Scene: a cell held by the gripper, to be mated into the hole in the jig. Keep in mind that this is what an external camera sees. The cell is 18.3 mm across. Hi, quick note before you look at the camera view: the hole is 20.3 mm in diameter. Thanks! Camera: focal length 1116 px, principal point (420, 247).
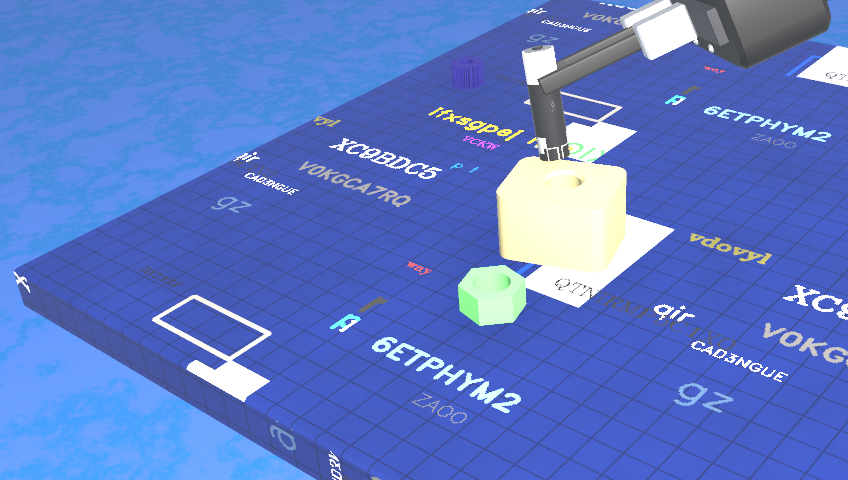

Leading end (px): (554, 156)
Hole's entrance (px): (563, 179)
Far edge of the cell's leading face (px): (555, 152)
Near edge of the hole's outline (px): (564, 187)
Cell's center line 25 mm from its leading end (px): (548, 116)
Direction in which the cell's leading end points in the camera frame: [0.19, 0.92, 0.33]
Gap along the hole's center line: 8 mm
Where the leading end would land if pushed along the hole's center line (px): (555, 168)
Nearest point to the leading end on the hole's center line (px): (563, 167)
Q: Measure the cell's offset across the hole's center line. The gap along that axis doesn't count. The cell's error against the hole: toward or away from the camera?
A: Away
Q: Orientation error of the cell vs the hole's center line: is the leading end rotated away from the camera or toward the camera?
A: Toward
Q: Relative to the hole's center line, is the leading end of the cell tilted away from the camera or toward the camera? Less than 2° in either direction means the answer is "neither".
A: Toward
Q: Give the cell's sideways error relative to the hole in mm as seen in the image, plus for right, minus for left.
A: -5 mm
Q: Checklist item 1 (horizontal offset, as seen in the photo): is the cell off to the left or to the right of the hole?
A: Left
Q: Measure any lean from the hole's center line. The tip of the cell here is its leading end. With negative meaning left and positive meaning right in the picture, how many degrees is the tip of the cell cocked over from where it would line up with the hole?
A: 8°
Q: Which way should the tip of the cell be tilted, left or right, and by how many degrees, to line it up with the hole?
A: Left, 8 degrees
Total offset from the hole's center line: 15 mm
